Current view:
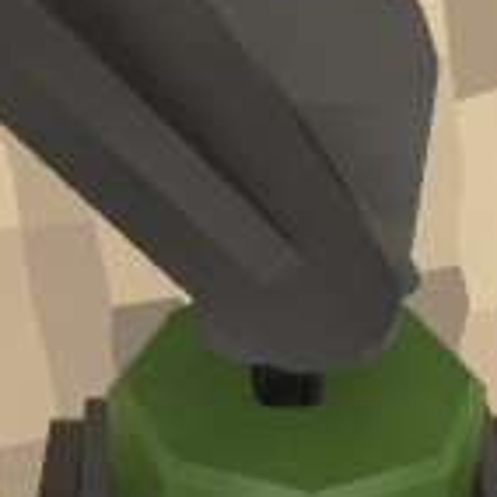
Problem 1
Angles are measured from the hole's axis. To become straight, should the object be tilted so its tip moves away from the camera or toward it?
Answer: It should be tilted so its tip moves toward the camera.
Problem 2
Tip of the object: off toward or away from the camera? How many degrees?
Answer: Away, 3°
